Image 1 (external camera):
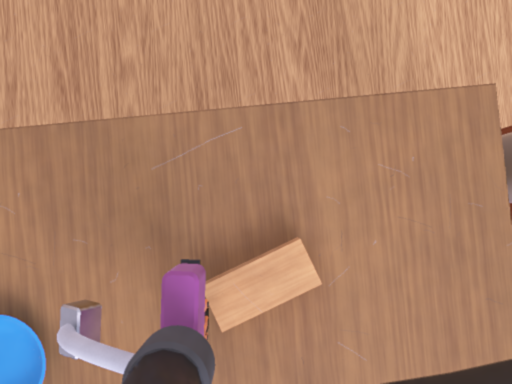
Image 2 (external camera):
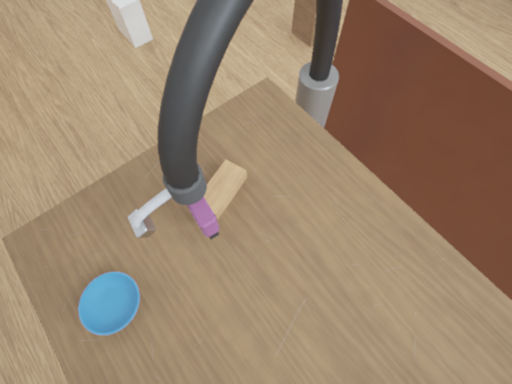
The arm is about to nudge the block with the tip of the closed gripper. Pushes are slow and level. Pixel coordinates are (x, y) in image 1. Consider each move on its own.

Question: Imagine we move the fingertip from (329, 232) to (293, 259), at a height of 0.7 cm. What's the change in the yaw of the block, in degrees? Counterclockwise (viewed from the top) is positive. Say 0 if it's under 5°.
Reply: 0

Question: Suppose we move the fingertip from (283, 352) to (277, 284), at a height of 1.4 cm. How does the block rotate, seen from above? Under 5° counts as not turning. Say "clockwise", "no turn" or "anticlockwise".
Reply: anticlockwise

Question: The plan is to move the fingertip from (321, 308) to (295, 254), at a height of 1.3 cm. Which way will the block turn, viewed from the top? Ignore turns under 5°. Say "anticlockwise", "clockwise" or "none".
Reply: anticlockwise

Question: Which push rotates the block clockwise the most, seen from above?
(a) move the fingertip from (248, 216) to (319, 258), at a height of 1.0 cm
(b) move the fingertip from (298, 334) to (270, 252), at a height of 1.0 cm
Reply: (a)

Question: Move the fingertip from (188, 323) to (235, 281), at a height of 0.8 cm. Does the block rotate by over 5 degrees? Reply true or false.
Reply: true

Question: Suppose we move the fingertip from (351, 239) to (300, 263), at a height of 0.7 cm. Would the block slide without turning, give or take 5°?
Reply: Yes
